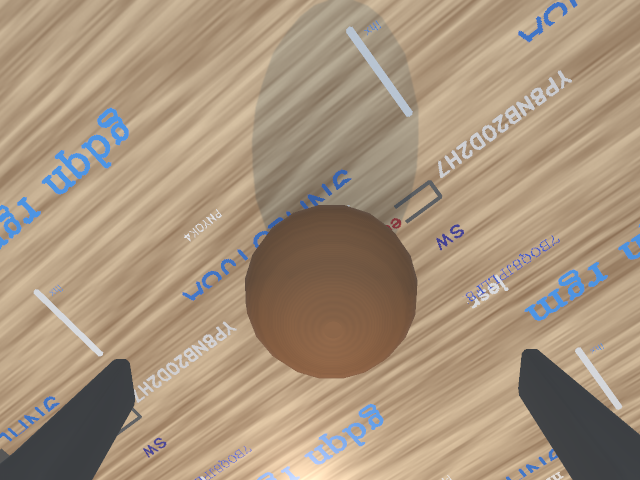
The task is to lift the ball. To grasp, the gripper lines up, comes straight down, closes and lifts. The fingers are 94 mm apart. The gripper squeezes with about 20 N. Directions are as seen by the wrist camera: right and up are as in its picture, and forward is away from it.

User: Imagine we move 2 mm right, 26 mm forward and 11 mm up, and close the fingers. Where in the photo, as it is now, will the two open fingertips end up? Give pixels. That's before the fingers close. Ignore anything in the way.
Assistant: (173, 319) and (492, 311)

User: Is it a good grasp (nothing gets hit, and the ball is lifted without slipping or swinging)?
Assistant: No.
